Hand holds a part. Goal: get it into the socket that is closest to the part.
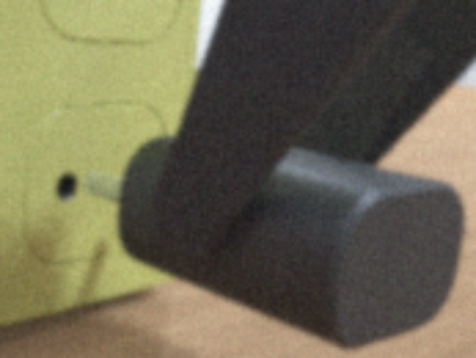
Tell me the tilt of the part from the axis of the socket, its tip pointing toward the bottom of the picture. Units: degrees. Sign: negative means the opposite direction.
-2
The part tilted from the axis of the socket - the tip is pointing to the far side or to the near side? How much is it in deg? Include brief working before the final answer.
Tip at (129, 179)
50 mm back along its center line: (341, 245)
If it were straight, that would be at (360, 240)
The difference has a component of 15.4 px to the near side
At about 2.97 px/mm, that's 15.4 / 2.97 = 5.2 mm
Its back end leans asin(5.2 / 50) = 6° that way, so its tip points to the far side
Answer: 6 degrees to the far side
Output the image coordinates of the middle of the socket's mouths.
(101, 182)
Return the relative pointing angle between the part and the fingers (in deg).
64
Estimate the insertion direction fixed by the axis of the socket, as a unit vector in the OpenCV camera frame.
[-0.71, -0.21, 0.67]
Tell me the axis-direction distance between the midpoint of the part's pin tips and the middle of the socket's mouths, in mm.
9.3
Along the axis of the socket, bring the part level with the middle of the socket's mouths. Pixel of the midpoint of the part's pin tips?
(96, 170)
